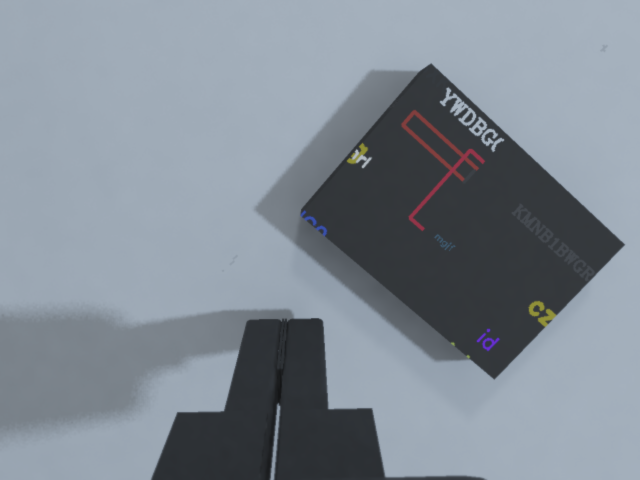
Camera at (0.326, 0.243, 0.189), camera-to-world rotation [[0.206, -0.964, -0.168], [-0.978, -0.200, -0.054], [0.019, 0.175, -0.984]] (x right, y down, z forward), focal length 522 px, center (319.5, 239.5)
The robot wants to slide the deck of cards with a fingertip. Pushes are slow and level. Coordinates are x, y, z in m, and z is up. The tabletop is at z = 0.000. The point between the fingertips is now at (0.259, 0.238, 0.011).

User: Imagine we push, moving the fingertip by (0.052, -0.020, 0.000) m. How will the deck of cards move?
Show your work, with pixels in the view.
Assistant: The push goes from (285, 334) to (372, 204).
In the view, it goes mostly up.
The center of mass is at (457, 226).
The push's line passes left of the center of mass.
Pushing up, left of the center of mass, turns it clockwise.
Answer: It slides, and turns clockwise by about 25° (seen from above).
